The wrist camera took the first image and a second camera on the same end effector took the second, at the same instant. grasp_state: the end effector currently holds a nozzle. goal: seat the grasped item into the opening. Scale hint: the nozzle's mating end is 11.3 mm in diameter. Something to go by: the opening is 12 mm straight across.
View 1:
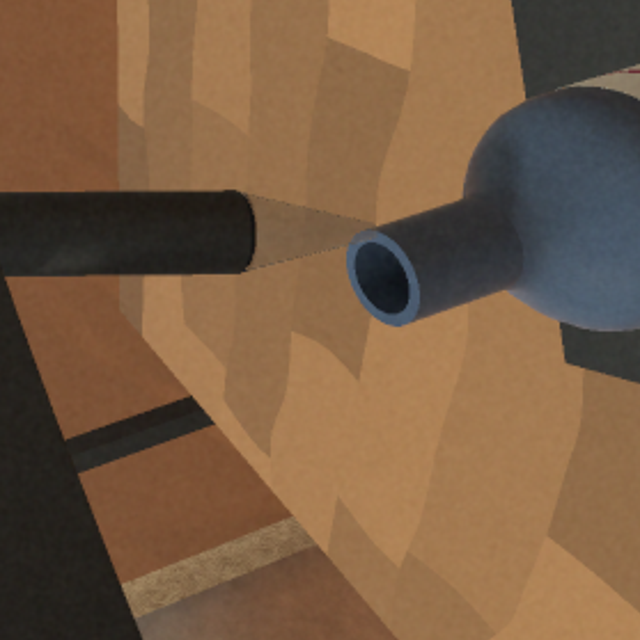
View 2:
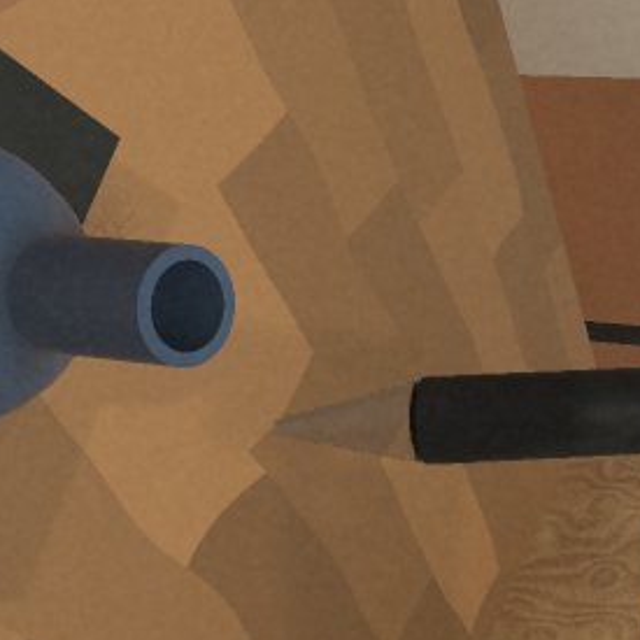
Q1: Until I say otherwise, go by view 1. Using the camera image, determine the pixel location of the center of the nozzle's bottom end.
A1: (373, 230)
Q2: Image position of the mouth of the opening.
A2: (381, 278)
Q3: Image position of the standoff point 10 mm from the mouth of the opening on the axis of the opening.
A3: (328, 296)
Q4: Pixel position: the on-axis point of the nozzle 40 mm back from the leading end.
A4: (94, 233)
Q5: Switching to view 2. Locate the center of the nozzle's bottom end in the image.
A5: (276, 427)
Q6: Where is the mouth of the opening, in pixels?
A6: (189, 306)
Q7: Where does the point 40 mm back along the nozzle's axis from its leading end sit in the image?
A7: (576, 413)
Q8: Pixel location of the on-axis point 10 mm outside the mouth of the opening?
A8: (255, 313)
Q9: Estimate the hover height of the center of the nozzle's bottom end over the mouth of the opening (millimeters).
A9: 9 mm
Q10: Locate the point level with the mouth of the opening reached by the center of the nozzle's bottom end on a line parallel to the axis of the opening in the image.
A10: (220, 420)
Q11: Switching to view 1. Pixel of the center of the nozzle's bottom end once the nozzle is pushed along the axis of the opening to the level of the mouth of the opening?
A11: (425, 214)
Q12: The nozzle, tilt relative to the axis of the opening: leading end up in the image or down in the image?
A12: Down
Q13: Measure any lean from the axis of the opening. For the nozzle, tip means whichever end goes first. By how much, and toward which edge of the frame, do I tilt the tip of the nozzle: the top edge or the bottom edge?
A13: 17° toward the top edge
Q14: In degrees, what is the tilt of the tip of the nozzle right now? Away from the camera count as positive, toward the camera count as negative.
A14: -8°
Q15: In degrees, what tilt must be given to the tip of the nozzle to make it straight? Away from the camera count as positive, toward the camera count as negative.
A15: +8°
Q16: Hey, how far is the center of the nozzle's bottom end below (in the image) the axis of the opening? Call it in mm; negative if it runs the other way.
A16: -7
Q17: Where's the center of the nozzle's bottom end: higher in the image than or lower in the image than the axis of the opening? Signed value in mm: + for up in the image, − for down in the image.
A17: 7
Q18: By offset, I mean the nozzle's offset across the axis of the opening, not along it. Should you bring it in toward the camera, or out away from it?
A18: Out away from it
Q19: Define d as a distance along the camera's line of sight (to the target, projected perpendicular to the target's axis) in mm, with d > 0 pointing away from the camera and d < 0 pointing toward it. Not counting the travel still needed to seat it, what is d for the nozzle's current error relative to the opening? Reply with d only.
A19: -15
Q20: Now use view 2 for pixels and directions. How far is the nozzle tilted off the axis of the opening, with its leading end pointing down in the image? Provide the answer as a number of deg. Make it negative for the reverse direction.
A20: 9
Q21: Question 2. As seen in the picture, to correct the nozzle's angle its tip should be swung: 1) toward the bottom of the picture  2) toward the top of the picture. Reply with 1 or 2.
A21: 2
